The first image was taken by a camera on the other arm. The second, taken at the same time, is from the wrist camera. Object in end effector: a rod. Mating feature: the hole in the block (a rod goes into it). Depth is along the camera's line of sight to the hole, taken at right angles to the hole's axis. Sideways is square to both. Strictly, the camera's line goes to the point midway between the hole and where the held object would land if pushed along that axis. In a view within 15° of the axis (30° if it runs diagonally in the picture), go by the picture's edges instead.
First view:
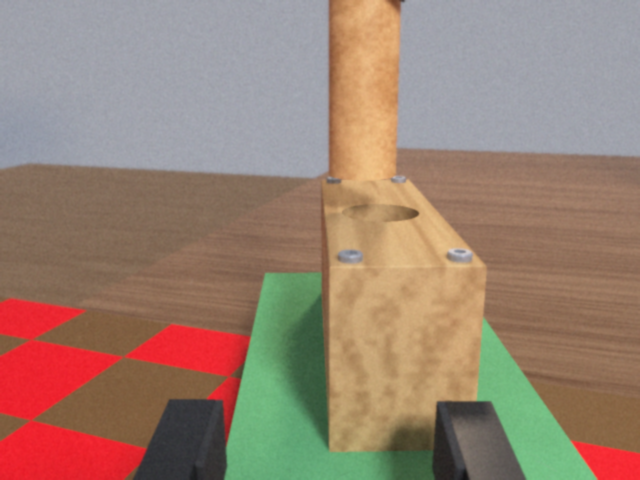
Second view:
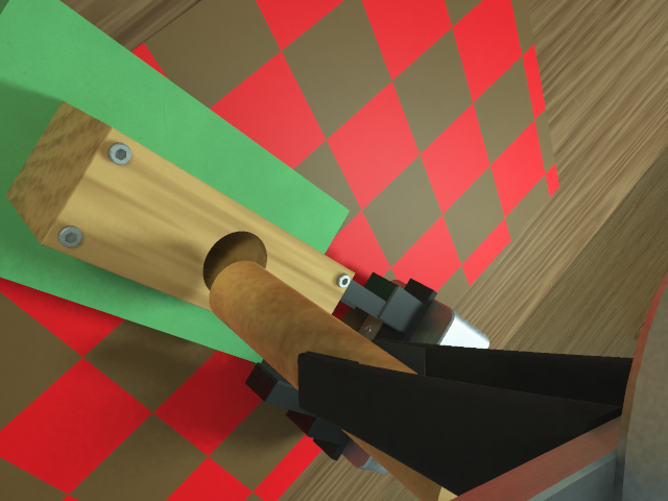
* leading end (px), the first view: (362, 174)
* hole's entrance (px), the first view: (380, 212)
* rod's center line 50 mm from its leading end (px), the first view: (364, 16)
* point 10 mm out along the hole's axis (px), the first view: (381, 183)
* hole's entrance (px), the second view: (236, 265)
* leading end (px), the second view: (239, 291)
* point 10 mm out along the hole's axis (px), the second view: (250, 275)
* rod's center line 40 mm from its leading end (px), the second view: (307, 345)
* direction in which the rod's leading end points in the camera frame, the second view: [-0.62, -0.34, 0.71]
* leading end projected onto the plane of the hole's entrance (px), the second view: (221, 277)
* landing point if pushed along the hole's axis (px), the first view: (361, 210)

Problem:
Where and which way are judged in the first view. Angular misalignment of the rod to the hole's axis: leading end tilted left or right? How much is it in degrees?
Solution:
0°

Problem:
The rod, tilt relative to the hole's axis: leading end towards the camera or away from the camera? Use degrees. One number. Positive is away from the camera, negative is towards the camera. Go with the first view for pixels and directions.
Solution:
1

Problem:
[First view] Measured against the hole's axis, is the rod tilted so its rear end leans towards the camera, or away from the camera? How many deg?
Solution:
towards, 1°

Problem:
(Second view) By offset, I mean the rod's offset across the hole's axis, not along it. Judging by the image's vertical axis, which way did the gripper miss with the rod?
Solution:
Down
